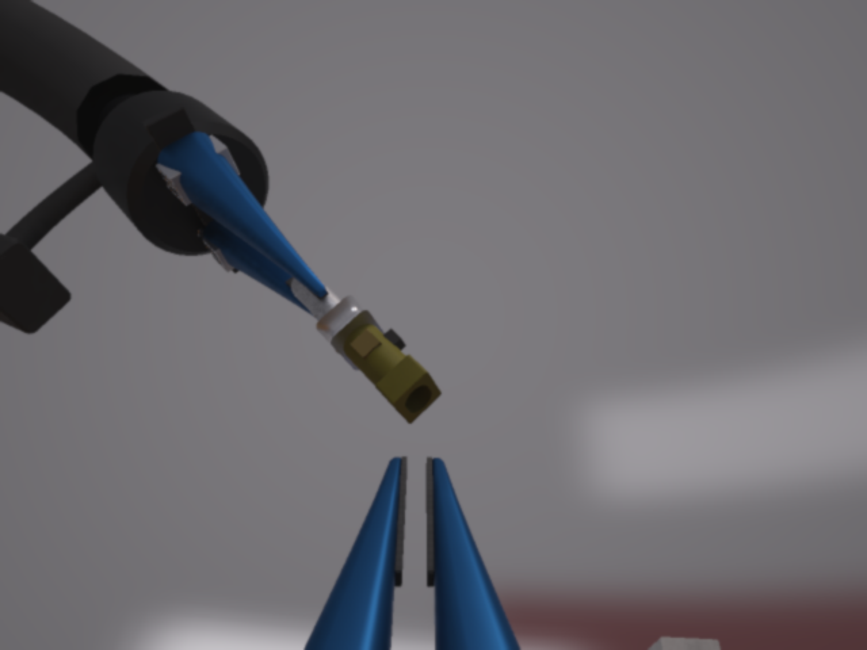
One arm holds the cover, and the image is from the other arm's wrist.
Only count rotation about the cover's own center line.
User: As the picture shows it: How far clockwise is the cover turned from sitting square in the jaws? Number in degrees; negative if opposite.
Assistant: -10.7

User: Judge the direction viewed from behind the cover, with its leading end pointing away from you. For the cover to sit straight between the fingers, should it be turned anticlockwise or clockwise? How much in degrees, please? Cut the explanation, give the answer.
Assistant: 10.7 degrees anticlockwise

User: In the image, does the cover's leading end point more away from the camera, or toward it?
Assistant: Toward
